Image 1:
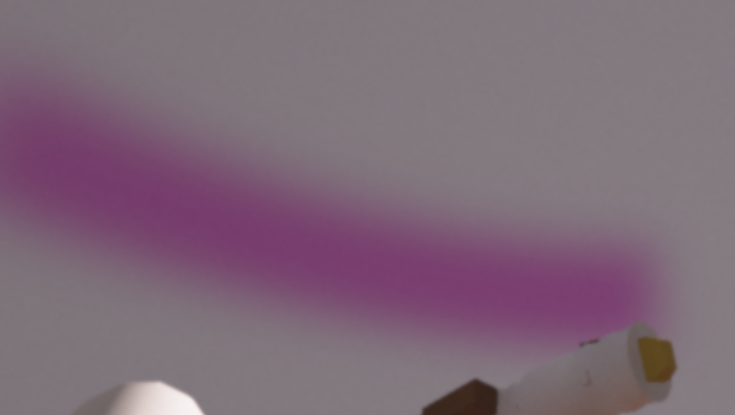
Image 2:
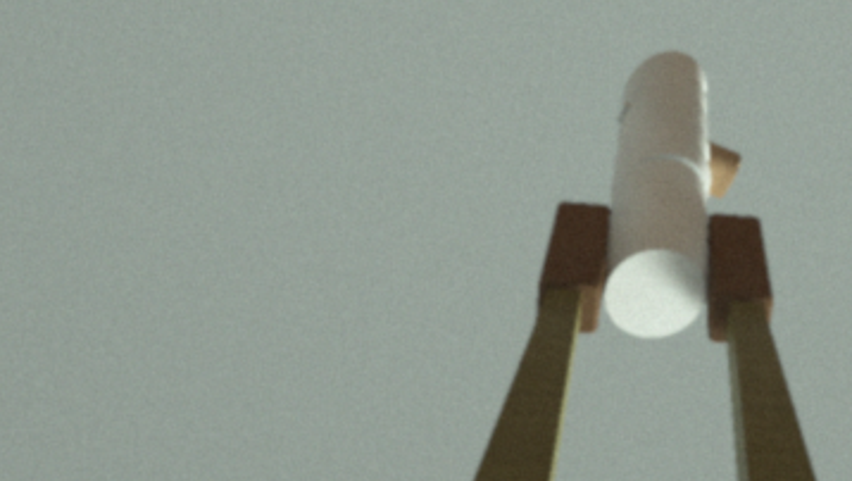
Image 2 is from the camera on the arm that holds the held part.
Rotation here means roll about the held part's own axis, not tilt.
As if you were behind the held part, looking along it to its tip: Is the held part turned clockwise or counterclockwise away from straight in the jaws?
Clockwise
